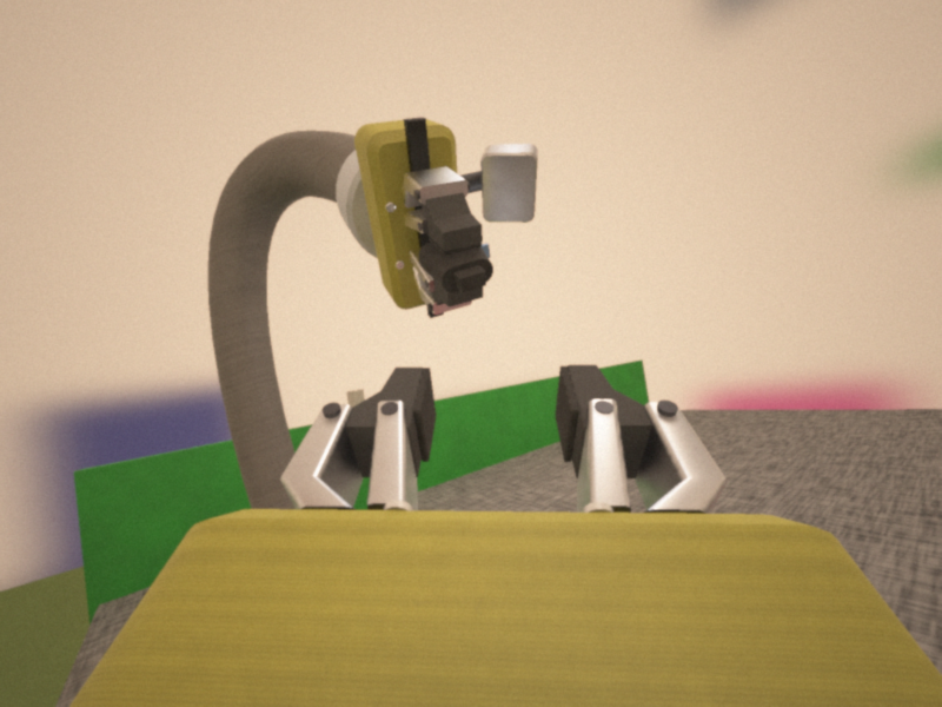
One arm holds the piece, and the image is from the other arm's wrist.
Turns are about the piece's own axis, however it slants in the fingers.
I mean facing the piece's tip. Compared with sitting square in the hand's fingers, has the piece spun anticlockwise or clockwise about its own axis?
Anticlockwise
